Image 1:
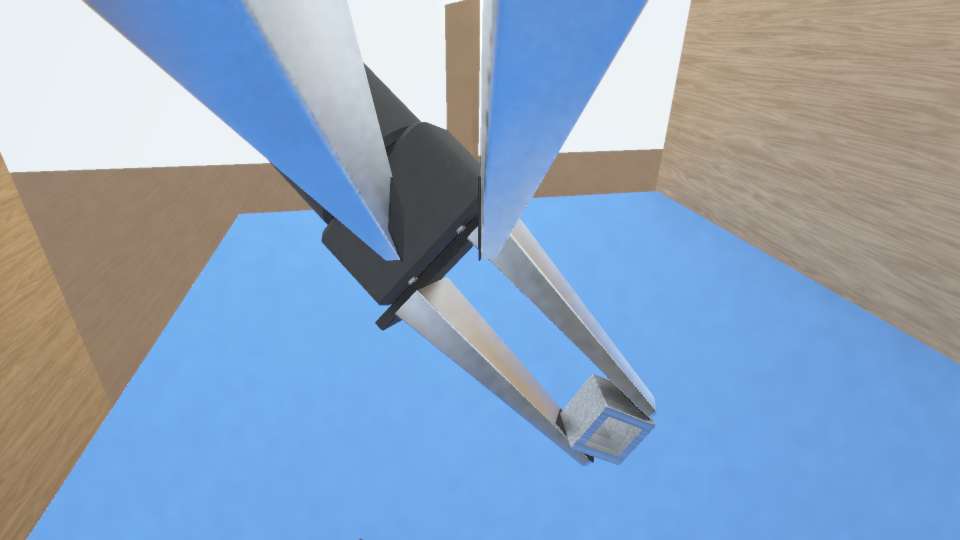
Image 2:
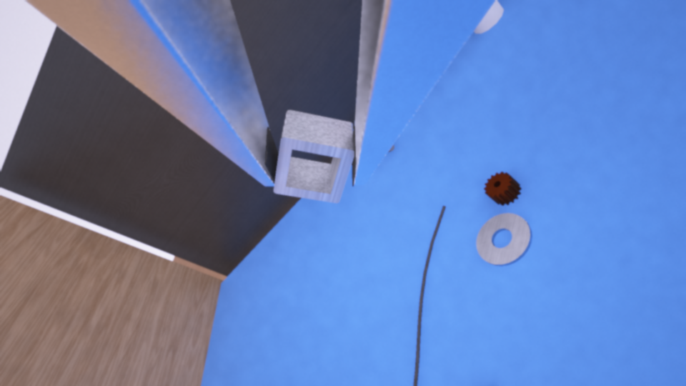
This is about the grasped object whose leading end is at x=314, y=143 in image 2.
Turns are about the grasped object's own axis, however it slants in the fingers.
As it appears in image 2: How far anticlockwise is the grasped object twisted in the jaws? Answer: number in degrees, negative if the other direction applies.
-14

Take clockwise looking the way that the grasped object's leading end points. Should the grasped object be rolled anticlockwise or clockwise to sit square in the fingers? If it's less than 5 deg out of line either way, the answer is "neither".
anticlockwise
